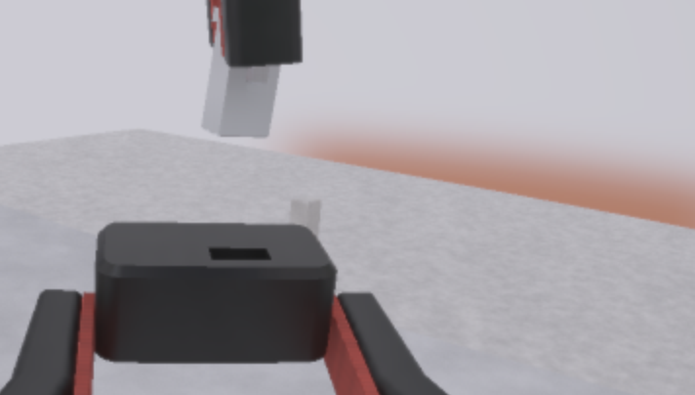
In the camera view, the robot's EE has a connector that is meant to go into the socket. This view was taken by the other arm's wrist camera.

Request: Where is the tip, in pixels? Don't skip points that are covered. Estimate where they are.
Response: (234, 133)
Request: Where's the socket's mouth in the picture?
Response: (239, 253)
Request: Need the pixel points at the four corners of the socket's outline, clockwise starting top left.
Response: (208, 247), (266, 248), (272, 260), (211, 259)
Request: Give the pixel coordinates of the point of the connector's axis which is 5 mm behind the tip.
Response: (240, 99)
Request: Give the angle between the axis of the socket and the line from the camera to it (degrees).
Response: 68.3°
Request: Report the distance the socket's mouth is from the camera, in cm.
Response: 12.4 cm
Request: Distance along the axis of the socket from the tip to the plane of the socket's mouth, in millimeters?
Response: 20 mm
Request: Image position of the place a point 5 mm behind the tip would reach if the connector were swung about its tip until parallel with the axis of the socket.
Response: (236, 99)
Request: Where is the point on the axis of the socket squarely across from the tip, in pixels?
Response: (248, 128)
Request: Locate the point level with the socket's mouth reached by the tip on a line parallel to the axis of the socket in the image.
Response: (226, 262)
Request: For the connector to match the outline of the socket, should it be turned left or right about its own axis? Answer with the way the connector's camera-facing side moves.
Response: Left
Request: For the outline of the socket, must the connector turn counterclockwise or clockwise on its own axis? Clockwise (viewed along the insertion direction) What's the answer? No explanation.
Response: Clockwise
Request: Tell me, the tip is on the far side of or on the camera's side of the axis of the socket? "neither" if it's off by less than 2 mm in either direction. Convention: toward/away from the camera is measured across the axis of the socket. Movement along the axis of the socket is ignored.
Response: Camera's side
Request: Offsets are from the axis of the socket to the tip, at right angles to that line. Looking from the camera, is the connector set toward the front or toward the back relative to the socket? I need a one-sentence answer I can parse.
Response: It is set toward the front.
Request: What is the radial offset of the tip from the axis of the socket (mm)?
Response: 4 mm
